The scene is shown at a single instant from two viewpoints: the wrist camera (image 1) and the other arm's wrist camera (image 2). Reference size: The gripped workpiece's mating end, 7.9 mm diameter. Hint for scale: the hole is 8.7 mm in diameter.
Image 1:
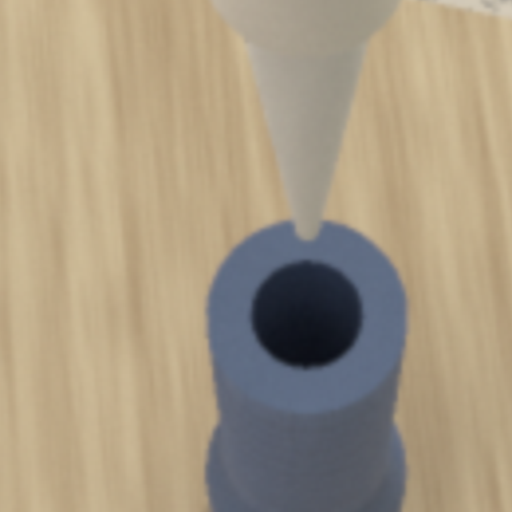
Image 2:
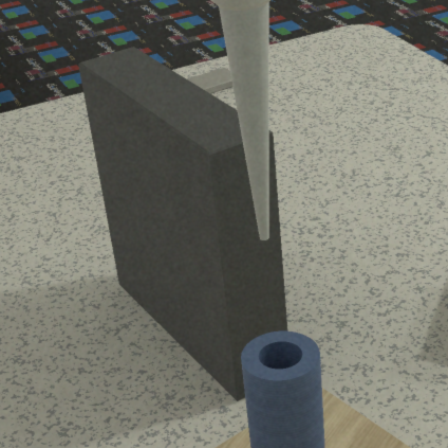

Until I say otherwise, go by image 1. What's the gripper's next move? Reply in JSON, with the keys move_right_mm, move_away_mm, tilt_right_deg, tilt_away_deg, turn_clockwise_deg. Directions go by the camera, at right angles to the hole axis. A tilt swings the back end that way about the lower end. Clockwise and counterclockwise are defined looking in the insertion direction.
{"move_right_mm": 0.0, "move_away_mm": 1.9, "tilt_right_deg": 0, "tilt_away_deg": 0, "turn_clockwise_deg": 0}
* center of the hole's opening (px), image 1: [307, 314]
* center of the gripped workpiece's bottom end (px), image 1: [307, 228]
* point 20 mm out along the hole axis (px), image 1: [307, 237]
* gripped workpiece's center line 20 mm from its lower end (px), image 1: [307, 126]
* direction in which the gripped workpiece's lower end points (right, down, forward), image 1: [0.00, 0.28, 0.96]
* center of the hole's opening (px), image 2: [280, 355]
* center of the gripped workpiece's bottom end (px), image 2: [264, 238]
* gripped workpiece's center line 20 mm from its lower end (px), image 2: [255, 136]
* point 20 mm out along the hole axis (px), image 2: [273, 269]
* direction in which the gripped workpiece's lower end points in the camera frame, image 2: [0.07, 0.81, 0.58]
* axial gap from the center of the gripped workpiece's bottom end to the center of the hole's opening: 27.9 mm
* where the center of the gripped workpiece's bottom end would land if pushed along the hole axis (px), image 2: [274, 360]
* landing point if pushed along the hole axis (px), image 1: [307, 338]
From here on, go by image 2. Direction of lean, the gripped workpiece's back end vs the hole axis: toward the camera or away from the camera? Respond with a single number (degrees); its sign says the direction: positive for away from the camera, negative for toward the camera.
0
